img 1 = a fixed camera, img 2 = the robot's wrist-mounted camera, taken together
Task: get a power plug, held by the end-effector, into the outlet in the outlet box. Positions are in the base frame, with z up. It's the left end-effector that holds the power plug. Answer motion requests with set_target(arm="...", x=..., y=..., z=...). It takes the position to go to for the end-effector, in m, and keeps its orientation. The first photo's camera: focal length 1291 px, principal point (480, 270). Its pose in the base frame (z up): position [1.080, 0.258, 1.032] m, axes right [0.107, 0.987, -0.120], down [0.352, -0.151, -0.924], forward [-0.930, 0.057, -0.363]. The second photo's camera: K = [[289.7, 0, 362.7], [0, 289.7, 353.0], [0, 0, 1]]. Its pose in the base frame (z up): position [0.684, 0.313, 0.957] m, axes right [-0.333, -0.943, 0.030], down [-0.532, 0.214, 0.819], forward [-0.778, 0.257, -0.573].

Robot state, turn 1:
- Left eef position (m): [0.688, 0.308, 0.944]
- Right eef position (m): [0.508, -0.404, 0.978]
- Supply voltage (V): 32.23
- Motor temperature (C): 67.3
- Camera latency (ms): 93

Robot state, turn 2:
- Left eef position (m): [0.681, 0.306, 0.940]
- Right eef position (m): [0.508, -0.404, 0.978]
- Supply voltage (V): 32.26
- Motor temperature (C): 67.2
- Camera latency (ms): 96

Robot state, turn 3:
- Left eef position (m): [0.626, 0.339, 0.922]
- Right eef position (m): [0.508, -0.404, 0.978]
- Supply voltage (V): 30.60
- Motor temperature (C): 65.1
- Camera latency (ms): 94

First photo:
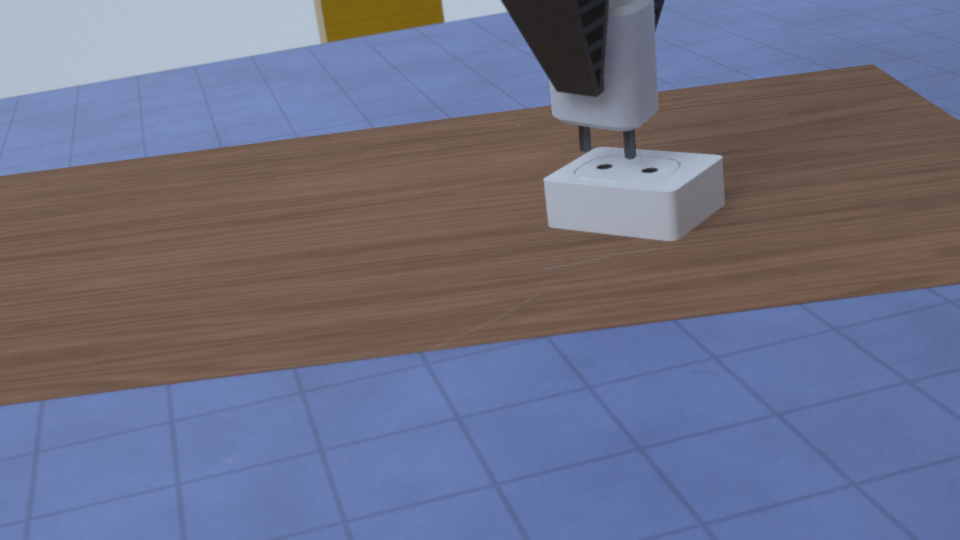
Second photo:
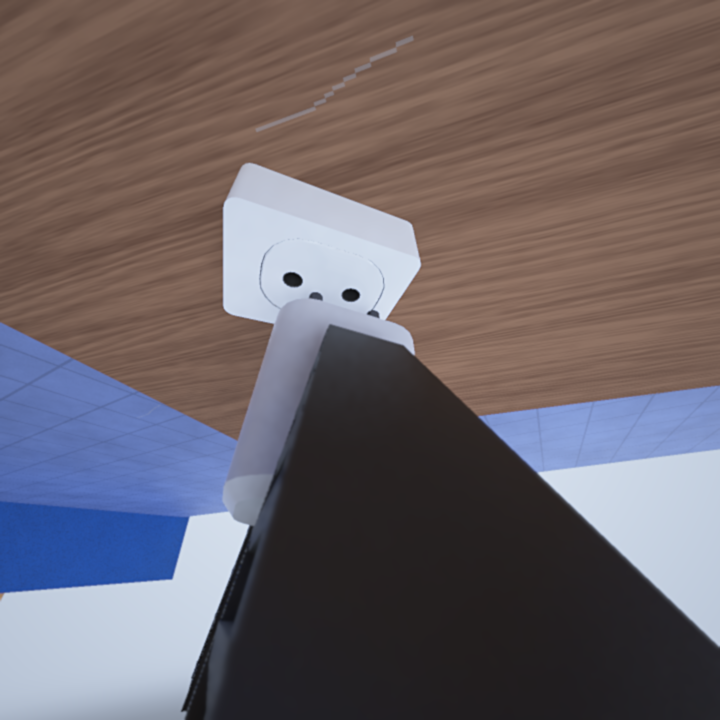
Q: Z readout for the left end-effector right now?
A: 0.922

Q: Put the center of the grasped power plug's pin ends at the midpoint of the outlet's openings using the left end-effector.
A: set_target(arm="left", x=0.631, y=0.345, z=0.917)
